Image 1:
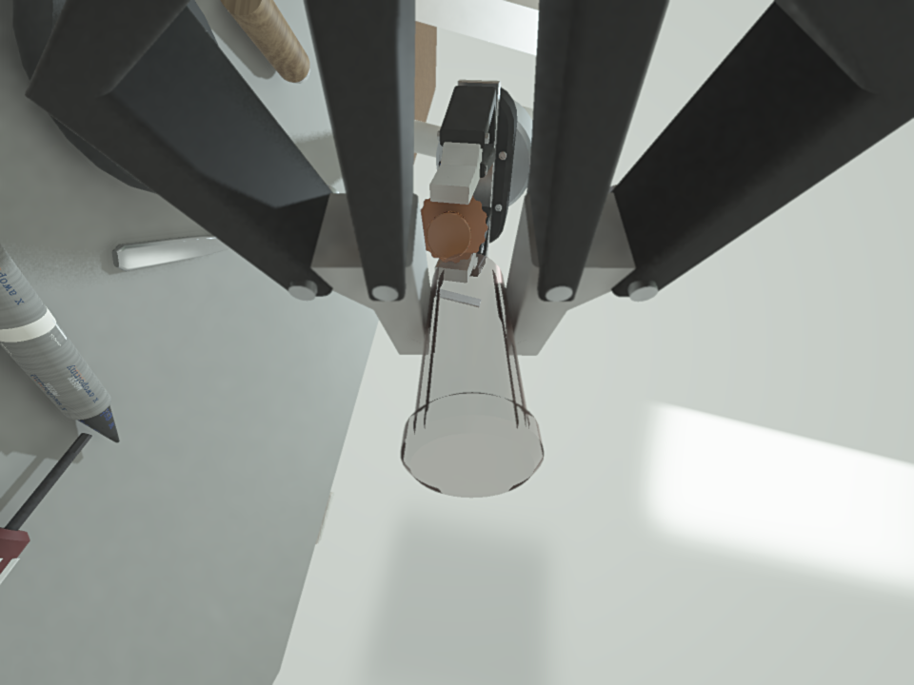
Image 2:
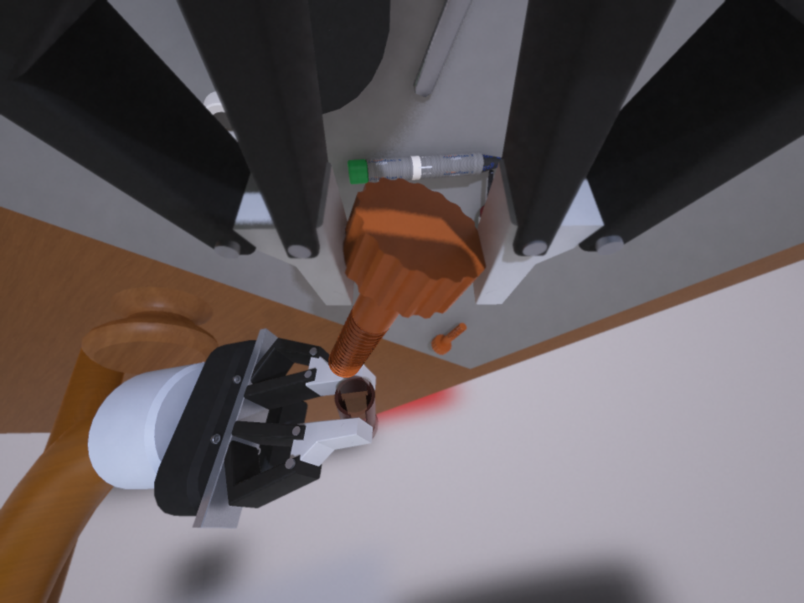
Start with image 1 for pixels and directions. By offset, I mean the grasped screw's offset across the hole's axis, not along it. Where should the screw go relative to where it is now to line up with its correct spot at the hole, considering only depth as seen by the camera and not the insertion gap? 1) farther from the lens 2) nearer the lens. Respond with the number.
1
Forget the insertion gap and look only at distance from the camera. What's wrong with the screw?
Too close to the camera.
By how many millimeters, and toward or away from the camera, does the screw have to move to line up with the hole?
4 mm away from the camera.
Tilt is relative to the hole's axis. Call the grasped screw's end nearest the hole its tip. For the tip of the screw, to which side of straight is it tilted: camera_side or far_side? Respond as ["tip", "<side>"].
["tip", "camera_side"]
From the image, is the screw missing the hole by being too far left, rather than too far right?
Yes
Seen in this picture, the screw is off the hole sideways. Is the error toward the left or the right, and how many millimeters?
Toward the left, 6 mm
